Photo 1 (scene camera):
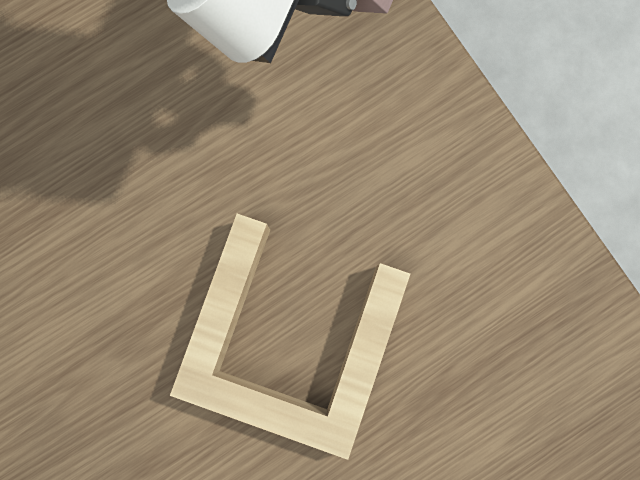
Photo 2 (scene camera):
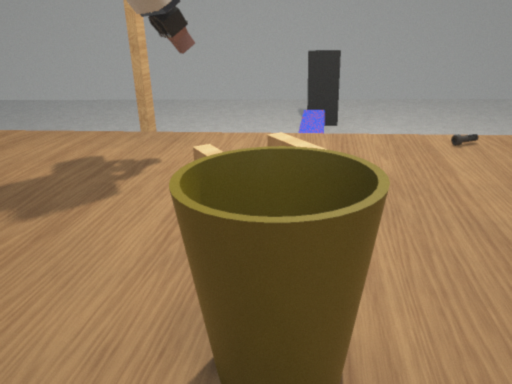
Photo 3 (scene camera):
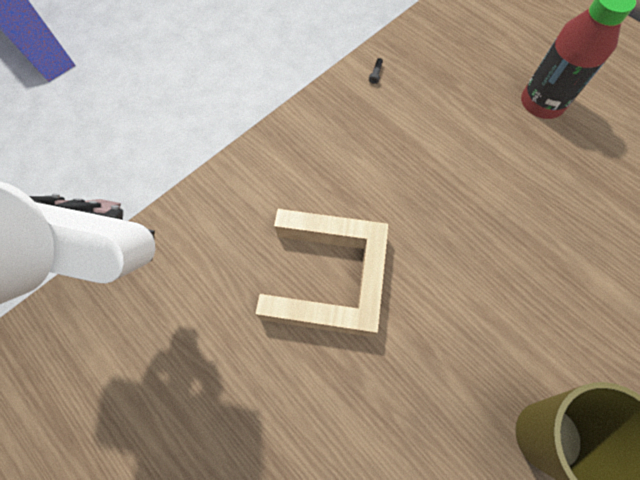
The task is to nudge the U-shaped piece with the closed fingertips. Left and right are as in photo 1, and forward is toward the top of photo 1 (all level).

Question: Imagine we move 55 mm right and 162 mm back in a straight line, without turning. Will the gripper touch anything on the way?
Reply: No.
